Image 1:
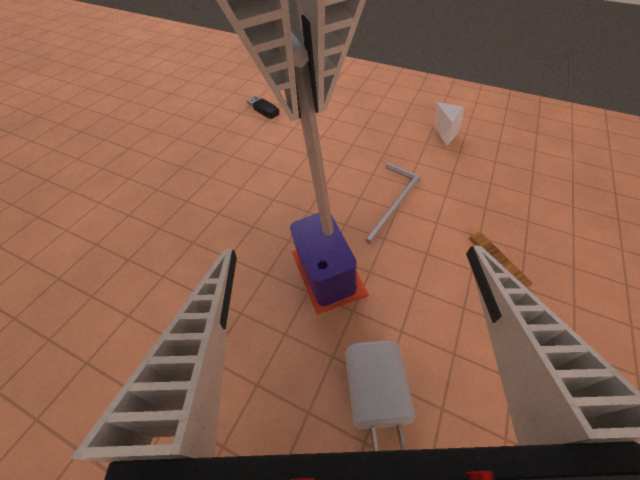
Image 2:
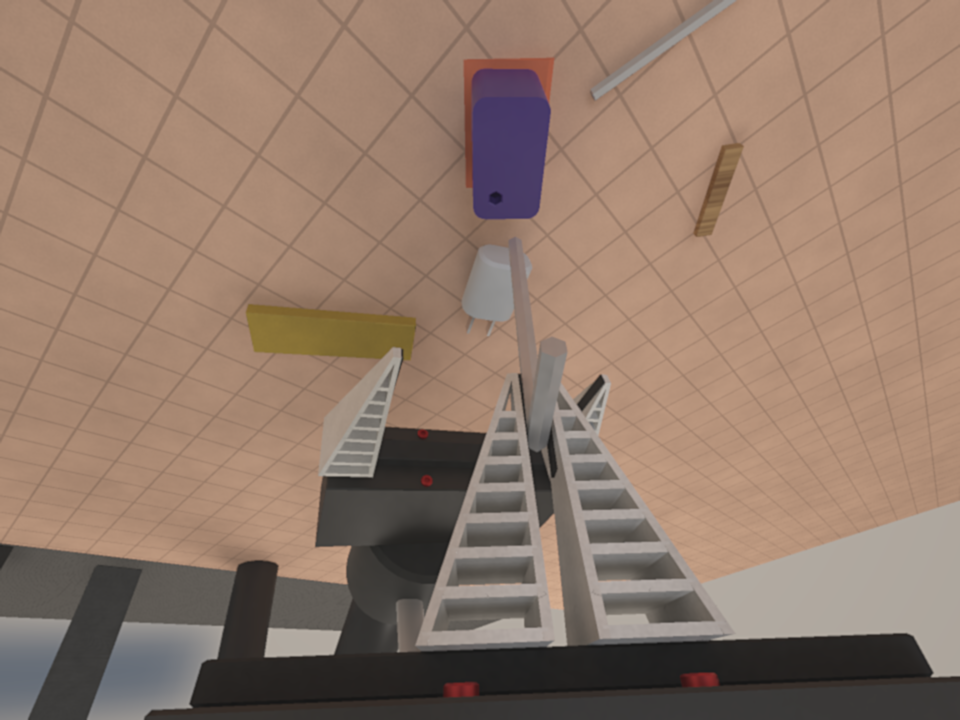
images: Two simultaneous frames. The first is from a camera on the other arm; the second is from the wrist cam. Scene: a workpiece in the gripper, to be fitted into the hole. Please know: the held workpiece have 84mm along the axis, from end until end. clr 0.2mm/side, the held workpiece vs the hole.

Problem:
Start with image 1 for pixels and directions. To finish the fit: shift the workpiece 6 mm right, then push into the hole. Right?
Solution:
No. That move goes the wrong way. Move the workpiece 6 mm left. Then slide it straight in.
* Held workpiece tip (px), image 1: [328, 231]
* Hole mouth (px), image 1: [322, 264]
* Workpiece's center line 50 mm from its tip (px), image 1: [313, 147]
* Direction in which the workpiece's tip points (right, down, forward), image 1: [0.13, 0.57, 0.81]
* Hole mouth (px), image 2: [495, 198]
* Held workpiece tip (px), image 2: [514, 242]
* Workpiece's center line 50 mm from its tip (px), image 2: [526, 340]
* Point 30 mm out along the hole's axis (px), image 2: [499, 240]
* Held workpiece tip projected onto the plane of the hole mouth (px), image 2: [508, 202]
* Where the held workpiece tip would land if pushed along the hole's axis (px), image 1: [332, 263]

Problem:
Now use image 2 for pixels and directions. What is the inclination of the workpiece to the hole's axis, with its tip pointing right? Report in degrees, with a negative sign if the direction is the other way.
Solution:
1
